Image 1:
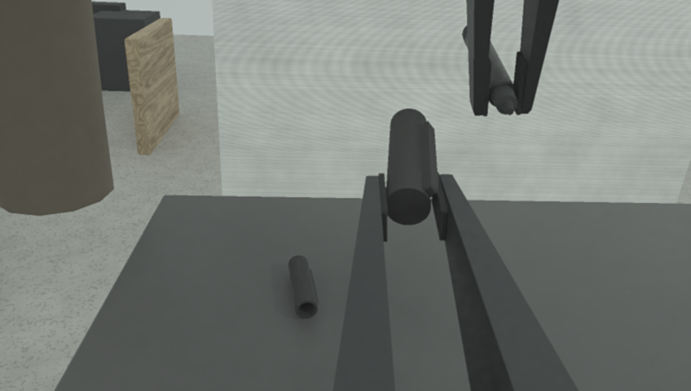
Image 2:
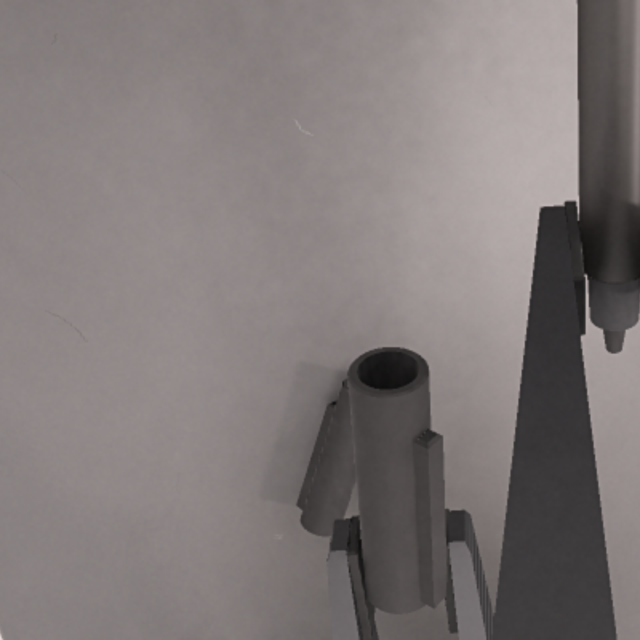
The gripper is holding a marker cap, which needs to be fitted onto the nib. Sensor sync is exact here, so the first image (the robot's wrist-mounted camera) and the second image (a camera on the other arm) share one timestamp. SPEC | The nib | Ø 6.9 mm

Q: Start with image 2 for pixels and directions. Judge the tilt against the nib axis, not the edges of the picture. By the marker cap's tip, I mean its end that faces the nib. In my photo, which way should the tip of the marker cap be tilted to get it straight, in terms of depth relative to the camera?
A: Away from the camera

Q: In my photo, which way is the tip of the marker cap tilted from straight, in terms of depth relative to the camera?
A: Toward the camera

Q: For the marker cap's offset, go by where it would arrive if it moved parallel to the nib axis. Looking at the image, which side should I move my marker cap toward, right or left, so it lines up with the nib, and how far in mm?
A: Right, 29.7 mm

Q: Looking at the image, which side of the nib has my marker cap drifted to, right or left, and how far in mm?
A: Left, 29.7 mm

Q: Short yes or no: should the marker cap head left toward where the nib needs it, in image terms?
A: No

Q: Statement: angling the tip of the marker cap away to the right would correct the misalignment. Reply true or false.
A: false

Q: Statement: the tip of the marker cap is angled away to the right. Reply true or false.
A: true

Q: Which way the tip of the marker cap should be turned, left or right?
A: It should be turned to the left.

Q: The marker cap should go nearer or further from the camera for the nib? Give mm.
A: Nearer, 2.3 mm.

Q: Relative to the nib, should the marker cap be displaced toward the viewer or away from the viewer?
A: Toward the viewer

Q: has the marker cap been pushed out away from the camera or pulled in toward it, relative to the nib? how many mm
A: pushed out away from the camera, 2.3 mm
